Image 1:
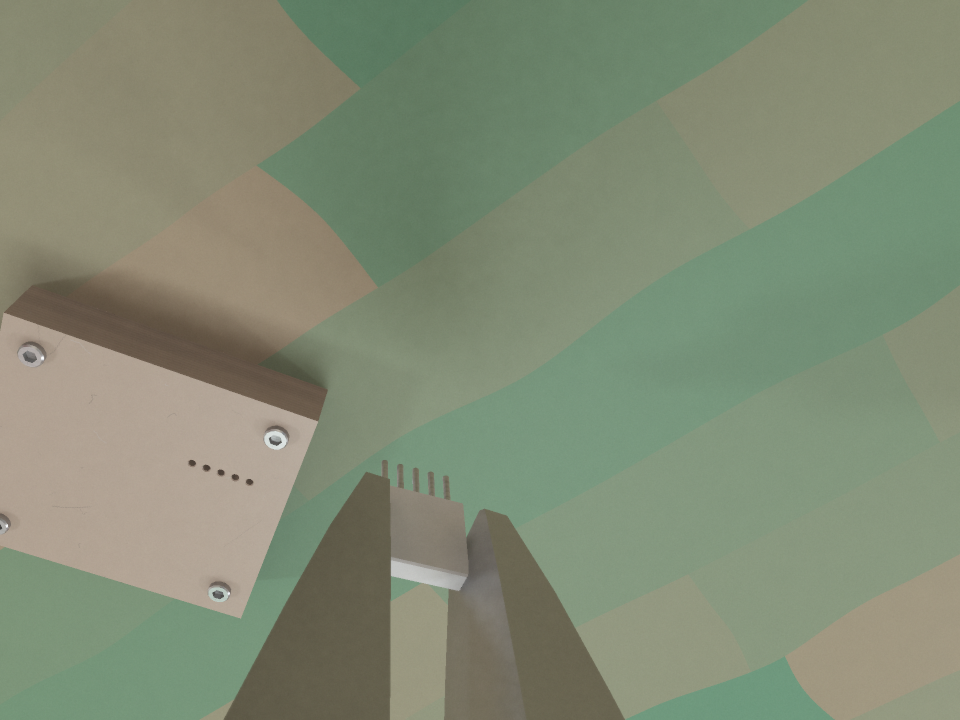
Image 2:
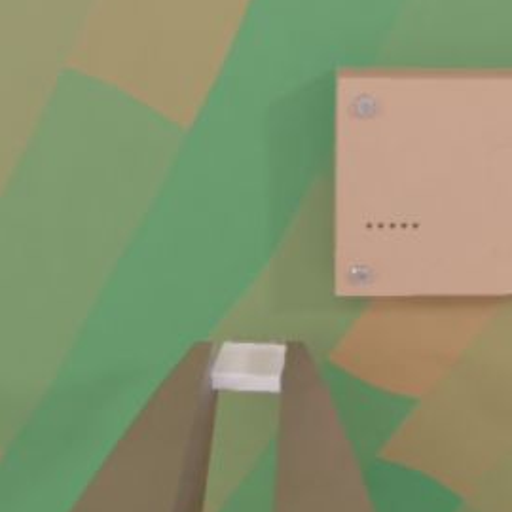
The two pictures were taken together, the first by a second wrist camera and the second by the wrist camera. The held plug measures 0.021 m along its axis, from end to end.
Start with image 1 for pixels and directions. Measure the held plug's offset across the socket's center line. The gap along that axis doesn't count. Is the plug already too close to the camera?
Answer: Yes
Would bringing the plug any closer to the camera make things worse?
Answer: Yes
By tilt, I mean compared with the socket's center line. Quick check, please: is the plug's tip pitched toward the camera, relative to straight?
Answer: Yes
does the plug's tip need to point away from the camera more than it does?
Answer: yes
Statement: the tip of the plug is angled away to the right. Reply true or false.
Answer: false
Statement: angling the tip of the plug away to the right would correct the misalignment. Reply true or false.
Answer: true
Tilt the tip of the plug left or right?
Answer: Right
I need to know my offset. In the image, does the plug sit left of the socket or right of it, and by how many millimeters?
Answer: Right of it, 30 mm
